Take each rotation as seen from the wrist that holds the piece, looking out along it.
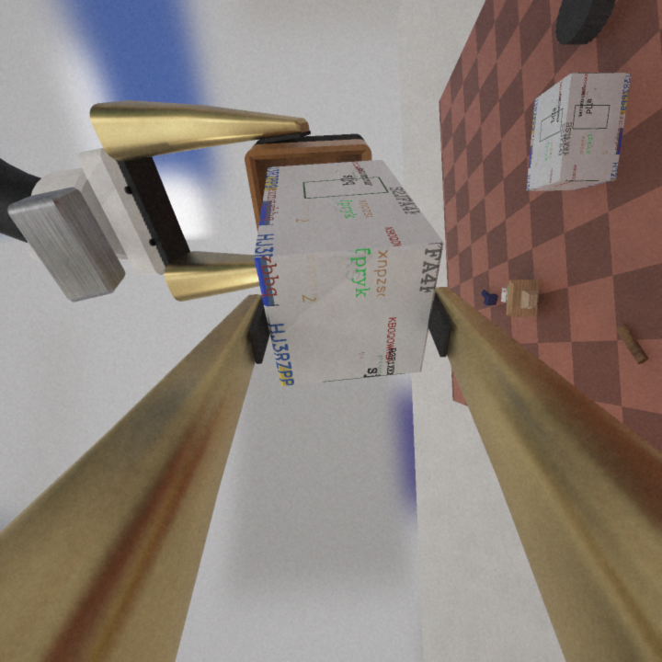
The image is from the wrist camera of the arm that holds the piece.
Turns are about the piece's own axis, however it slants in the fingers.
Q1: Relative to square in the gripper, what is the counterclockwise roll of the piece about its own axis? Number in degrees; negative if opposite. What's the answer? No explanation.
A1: 0
